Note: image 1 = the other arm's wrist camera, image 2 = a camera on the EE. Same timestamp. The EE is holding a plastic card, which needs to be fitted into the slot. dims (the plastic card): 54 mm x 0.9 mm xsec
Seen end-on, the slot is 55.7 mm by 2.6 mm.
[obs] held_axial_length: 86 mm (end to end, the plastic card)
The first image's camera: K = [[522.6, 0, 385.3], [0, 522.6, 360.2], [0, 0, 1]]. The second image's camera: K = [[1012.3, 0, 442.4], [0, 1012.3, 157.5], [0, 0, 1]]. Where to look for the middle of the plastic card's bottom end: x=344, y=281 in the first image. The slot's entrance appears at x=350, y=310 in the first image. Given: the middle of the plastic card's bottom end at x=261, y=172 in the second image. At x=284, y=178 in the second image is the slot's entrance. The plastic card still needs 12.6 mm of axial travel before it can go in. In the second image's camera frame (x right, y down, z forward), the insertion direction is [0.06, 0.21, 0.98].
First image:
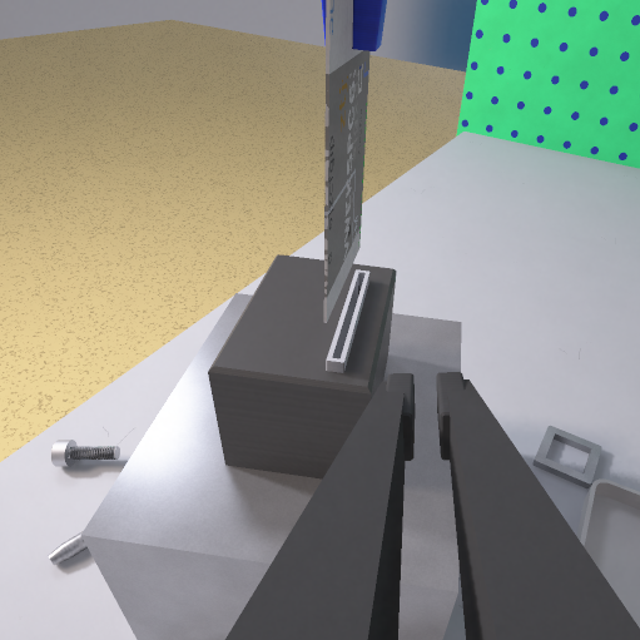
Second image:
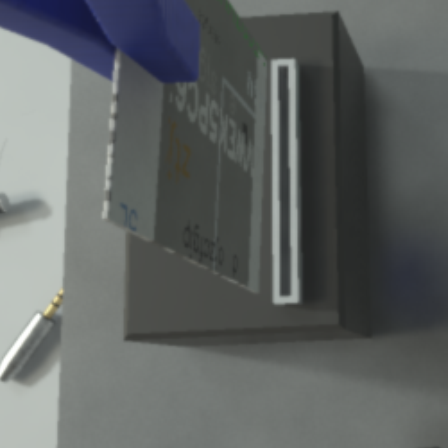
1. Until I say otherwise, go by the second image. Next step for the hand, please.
Move the plastic card 2.5 mm to the right and 1.2 mm toward the top of the picture. Then slide it straight in.
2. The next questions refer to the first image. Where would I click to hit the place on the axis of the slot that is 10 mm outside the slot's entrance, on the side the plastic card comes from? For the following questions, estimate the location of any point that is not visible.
x=351, y=287
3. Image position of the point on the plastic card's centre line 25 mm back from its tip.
x=346, y=211
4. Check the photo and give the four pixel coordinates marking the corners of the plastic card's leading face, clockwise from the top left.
x=356, y=249, x=359, y=249, x=327, y=321, x=325, y=320
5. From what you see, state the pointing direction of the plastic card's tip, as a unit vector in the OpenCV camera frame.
[-0.08, 0.79, 0.61]
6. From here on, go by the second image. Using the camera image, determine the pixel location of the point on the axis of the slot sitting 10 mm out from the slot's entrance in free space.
x=275, y=169
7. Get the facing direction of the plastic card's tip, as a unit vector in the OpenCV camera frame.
[0.06, 0.25, 0.97]
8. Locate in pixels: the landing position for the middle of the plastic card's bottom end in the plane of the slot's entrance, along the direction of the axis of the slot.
x=273, y=183
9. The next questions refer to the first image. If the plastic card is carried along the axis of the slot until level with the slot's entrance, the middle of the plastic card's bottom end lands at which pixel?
x=343, y=311
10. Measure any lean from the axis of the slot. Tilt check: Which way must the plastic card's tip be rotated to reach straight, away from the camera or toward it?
The tip must be rotated 2° away from the camera.
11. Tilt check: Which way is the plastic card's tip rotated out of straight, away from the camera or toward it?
The tip is rotated 2° toward the camera.
